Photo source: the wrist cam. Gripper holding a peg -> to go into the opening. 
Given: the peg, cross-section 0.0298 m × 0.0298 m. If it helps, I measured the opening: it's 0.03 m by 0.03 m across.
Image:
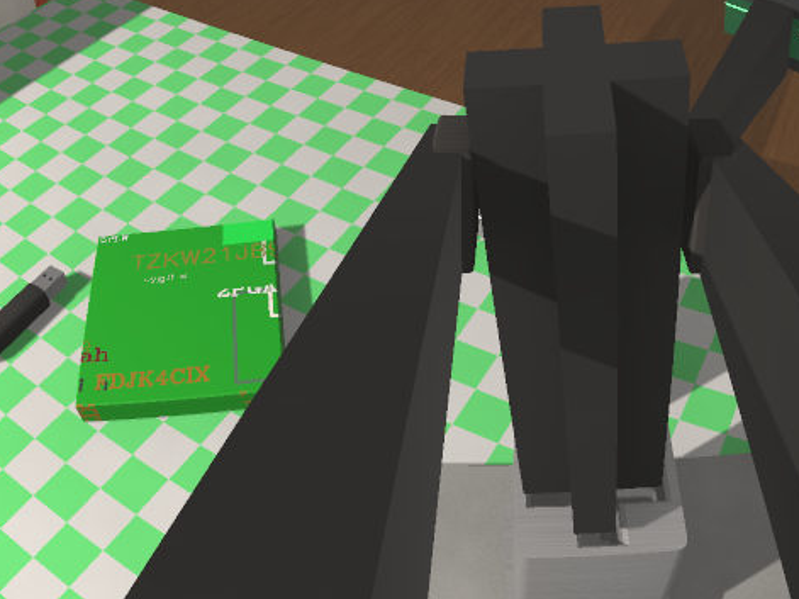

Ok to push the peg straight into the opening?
Not yet. Swing the peg's back end 5 degrees right and 3 degrees farther from the camera, pivoting on its tip. Shift the peg 1.6 mm right. Then guide it straight in.

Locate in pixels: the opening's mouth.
(597, 485)

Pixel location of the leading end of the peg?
(591, 474)

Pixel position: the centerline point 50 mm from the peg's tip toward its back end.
(587, 340)

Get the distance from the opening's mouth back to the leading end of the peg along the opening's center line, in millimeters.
5.1 mm

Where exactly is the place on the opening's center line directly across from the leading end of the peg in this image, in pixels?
(599, 473)
